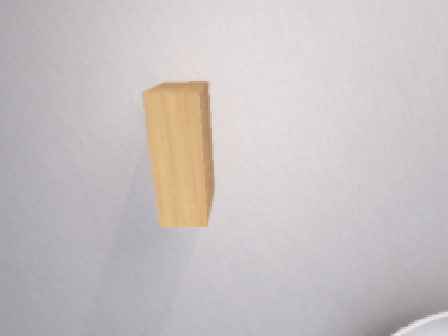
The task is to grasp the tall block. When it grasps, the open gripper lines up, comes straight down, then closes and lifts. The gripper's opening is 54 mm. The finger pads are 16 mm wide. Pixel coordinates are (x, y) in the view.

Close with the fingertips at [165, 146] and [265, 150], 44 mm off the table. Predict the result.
A finger hits the tall block on the way in.
